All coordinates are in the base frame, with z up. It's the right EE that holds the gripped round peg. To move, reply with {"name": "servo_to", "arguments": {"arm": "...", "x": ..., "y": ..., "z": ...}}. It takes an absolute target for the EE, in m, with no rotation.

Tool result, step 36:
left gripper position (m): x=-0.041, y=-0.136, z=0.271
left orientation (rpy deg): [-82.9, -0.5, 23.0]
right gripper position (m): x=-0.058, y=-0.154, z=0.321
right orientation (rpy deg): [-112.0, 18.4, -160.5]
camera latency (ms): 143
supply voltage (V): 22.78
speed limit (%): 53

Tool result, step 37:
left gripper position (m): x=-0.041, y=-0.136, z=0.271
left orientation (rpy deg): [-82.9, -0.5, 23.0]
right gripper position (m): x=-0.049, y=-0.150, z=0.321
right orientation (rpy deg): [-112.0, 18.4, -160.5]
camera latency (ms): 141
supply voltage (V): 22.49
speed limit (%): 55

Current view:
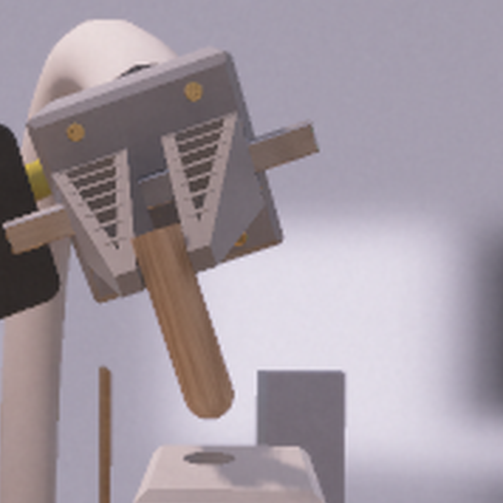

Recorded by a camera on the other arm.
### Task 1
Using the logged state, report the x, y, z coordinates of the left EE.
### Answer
x=-0.041, y=-0.136, z=0.271
